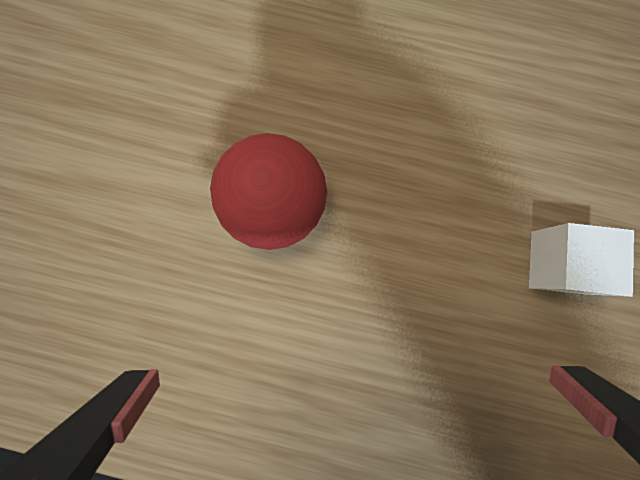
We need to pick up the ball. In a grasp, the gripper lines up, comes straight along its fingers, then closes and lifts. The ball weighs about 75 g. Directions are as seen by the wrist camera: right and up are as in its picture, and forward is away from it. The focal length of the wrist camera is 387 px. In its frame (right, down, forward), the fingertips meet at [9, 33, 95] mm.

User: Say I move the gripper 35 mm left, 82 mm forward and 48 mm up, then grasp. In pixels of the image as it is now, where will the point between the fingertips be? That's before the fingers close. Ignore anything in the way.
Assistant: [263, 207]

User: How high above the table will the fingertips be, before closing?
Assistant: 62 mm

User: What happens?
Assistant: The fingers miss it, and close on air.

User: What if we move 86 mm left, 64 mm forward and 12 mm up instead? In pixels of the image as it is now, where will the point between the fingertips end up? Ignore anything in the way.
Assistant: [133, 290]
